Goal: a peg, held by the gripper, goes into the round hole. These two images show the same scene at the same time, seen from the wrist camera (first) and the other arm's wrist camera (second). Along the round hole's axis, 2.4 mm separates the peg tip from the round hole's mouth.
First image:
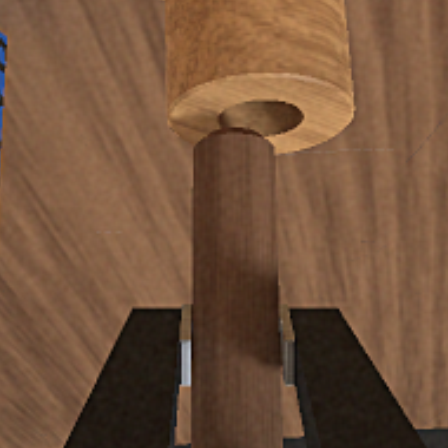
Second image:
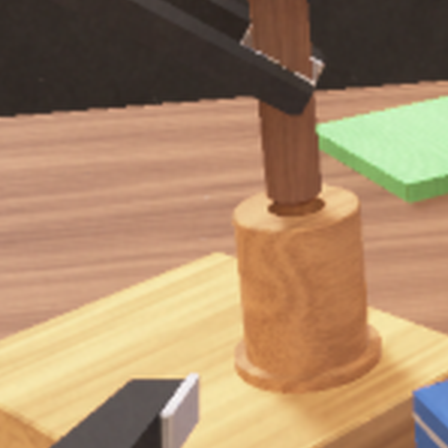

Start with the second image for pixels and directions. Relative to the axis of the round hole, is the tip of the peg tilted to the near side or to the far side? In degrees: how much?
Far side, 1.7°
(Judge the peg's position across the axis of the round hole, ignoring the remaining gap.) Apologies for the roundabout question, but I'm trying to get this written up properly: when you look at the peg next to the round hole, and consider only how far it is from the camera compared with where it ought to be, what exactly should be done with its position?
Move it farther from the camera
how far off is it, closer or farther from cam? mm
closer, 3 mm
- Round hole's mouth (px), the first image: (260, 118)
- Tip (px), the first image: (234, 139)
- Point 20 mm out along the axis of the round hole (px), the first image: (269, 288)
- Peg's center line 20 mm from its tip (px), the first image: (235, 311)
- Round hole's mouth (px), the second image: (296, 206)
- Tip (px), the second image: (294, 199)
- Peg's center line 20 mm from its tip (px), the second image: (285, 87)
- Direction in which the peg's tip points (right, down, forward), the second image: [0.05, 0.97, 0.25]
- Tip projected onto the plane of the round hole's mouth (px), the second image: (296, 213)
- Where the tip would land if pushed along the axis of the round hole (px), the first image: (233, 120)
